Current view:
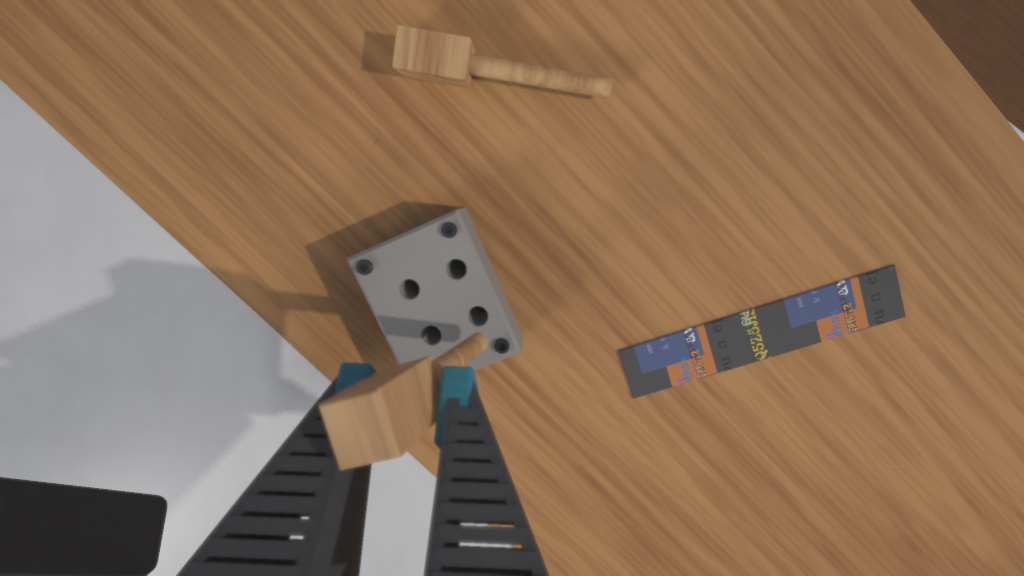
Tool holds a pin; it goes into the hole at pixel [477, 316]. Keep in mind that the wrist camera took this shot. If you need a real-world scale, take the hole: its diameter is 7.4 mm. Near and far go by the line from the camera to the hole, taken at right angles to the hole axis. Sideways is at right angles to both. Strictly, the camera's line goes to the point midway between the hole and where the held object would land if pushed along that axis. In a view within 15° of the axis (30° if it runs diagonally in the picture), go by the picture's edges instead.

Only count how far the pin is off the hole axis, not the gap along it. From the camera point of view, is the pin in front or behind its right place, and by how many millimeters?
Behind, 6.3 mm
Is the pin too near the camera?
No
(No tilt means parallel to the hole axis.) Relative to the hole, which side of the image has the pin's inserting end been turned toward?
Right
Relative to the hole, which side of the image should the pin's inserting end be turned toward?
Left
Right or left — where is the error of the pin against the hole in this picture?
Right
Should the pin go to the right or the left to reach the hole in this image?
The left
